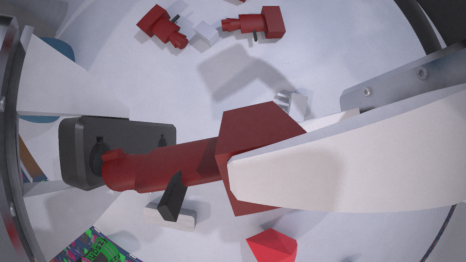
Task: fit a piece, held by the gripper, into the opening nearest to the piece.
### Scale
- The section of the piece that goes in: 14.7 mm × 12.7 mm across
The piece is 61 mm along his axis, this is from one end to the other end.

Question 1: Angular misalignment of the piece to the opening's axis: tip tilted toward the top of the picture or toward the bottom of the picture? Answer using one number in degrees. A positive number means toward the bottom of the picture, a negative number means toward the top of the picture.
12
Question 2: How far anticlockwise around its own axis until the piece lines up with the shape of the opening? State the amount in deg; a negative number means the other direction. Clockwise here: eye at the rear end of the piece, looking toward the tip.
-21
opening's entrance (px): [101, 159]
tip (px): [113, 173]
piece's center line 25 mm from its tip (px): [170, 164]
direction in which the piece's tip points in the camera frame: [-0.97, 0.21, 0.08]
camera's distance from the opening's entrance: 7.6 cm
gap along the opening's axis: 7.8 mm
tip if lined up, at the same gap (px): [115, 161]
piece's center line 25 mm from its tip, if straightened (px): [172, 181]
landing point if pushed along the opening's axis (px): [99, 171]
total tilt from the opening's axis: 12°
